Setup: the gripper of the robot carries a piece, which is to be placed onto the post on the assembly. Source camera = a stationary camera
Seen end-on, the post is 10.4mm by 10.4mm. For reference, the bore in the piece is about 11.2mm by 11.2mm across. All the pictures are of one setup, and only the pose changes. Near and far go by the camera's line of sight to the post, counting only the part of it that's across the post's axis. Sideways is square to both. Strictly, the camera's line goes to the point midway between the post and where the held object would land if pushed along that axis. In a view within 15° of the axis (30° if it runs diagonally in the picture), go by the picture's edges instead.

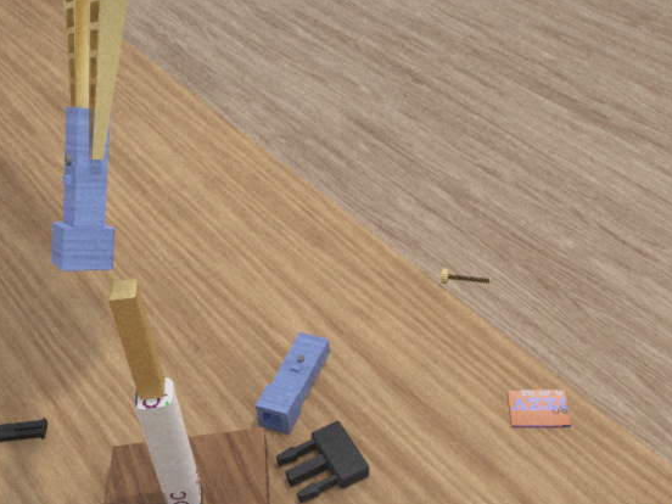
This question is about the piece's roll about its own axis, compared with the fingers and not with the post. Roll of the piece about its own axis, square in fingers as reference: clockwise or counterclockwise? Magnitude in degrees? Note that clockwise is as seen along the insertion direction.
0°
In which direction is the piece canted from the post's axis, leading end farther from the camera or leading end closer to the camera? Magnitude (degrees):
closer, 29°
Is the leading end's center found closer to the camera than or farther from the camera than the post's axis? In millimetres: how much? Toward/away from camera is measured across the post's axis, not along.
farther, 7.6 mm
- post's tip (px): [121, 285]
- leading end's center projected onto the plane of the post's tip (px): [87, 282]
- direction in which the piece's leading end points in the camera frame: [-0.07, 0.99, 0.11]

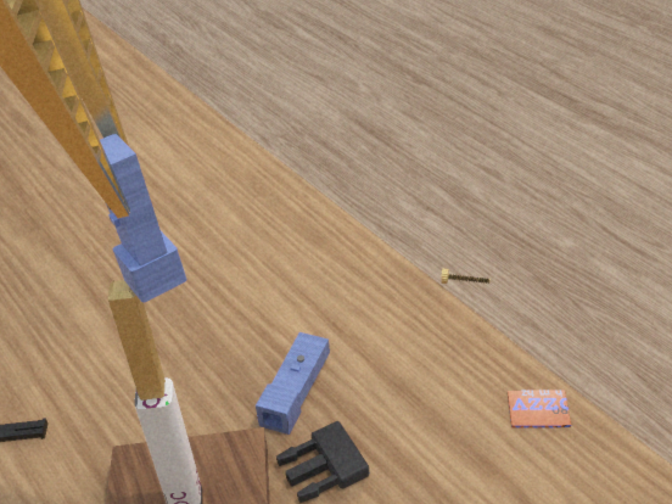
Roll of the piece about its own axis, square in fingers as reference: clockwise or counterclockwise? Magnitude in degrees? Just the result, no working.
counterclockwise, 29°
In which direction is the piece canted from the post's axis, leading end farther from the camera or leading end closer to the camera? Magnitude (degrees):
closer, 4°
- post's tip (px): [121, 285]
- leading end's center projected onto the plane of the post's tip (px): [156, 282]
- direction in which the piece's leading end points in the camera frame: [0.11, 0.79, 0.61]

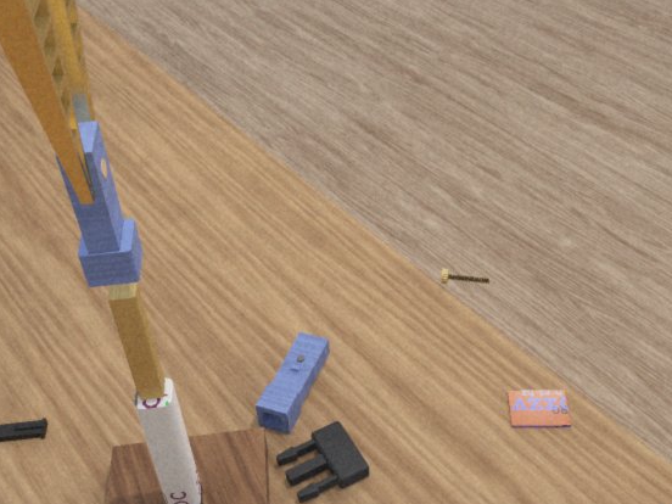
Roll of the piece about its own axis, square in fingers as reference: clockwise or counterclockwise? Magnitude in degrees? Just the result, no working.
0°
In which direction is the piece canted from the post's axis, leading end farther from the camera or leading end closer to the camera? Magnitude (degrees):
0°
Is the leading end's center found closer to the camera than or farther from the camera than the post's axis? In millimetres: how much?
0.0 mm
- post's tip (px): [121, 285]
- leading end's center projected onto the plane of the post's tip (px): [121, 285]
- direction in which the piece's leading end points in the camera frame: [0.03, 0.76, 0.65]

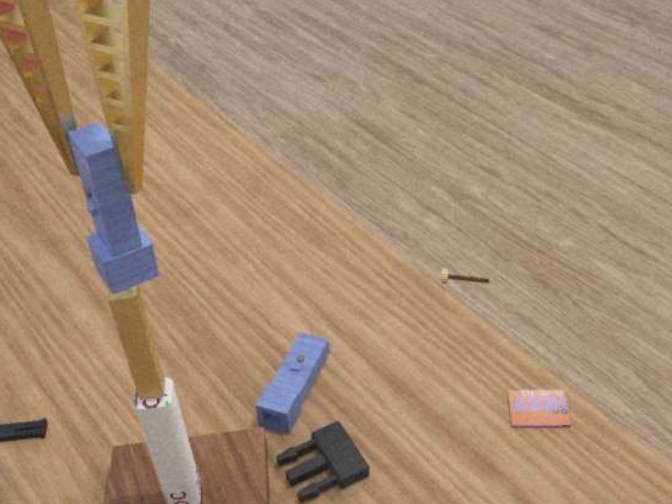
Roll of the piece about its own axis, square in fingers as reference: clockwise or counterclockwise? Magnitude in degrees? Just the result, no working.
clockwise, 29°
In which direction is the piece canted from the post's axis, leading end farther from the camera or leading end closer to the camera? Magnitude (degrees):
closer, 2°
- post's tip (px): [121, 285]
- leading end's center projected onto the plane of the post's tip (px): [131, 284]
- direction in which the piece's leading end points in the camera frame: [0.02, 0.79, 0.61]

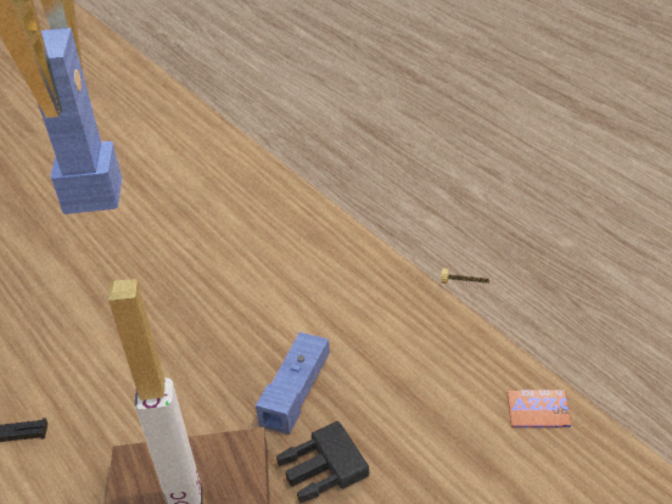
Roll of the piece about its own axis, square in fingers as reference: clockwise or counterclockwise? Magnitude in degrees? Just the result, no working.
counterclockwise, 10°
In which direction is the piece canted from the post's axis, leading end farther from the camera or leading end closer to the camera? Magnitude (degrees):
0°
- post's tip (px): [121, 285]
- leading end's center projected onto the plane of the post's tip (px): [120, 285]
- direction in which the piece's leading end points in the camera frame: [0.03, 0.76, 0.65]

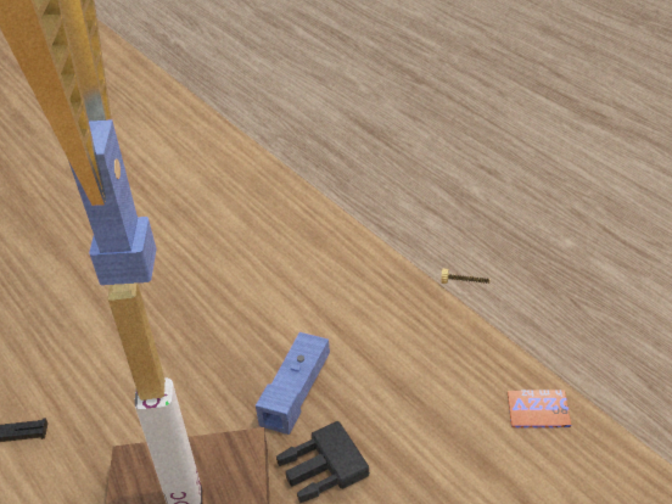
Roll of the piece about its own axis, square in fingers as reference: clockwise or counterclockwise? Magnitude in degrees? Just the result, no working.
0°
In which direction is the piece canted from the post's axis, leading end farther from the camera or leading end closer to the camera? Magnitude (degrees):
farther, 2°
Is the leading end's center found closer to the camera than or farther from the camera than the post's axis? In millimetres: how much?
closer, 4.3 mm
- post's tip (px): [121, 285]
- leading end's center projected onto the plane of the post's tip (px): [135, 289]
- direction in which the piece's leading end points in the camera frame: [0.02, 0.74, 0.67]

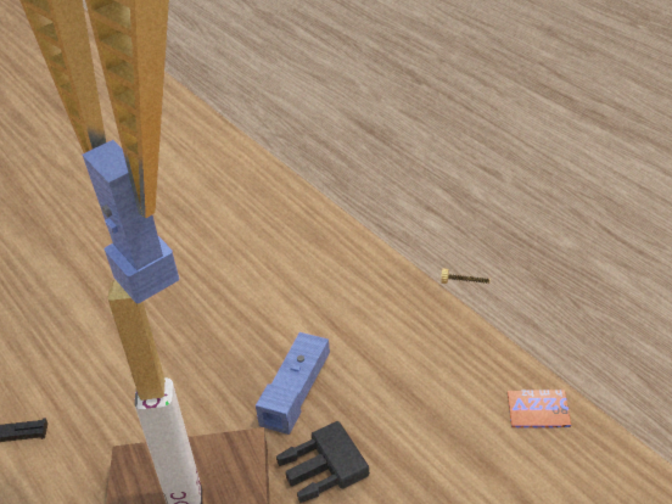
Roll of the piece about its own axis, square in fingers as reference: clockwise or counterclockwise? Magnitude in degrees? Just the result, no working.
clockwise, 9°
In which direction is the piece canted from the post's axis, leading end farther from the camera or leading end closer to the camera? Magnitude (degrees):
farther, 5°
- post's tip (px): [121, 285]
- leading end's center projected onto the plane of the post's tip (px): [148, 283]
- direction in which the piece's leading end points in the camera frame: [0.01, 0.70, 0.71]
